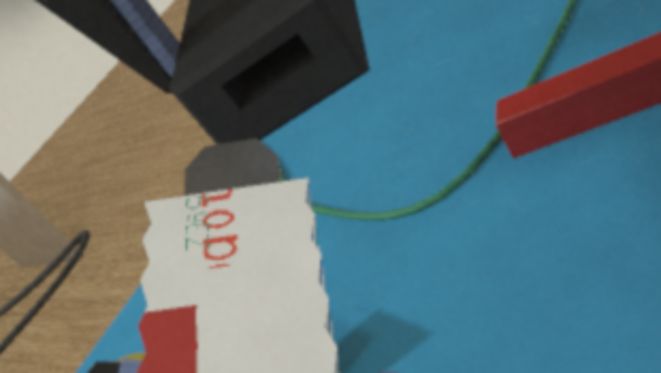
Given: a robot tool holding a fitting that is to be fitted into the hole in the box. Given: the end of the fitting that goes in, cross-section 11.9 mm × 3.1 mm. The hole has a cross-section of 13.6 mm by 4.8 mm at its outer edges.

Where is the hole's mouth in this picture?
[268, 72]
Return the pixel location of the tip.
[231, 148]
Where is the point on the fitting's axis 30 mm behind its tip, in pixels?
[242, 318]
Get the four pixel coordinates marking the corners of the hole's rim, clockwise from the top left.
[220, 85], [297, 32], [316, 59], [240, 110]
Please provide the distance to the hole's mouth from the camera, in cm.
11.5 cm
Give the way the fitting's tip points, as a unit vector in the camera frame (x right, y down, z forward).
[-0.09, -0.74, 0.66]
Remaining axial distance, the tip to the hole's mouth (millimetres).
14 mm
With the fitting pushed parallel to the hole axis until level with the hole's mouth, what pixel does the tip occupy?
[235, 98]
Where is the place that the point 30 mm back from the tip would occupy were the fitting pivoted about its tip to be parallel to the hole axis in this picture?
[219, 295]
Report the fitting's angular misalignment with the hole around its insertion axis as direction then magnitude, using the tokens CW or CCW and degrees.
CW 28
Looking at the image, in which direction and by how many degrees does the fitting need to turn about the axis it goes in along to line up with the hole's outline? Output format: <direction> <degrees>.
counterclockwise 28
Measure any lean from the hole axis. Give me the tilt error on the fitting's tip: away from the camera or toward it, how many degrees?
Toward the camera, 6°
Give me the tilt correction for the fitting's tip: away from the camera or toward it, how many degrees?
Away from the camera, 6°
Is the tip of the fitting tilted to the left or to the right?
The tip is tilted to the left.
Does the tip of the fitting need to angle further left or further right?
Further right
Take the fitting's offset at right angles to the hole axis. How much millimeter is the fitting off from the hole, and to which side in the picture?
5 mm to the left
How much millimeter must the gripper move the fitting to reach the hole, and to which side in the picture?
5 mm to the right
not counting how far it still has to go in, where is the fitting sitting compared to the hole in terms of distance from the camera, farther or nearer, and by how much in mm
farther, 4 mm
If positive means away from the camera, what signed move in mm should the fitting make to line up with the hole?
-4 mm
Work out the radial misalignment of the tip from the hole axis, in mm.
6 mm
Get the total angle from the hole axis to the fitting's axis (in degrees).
8°
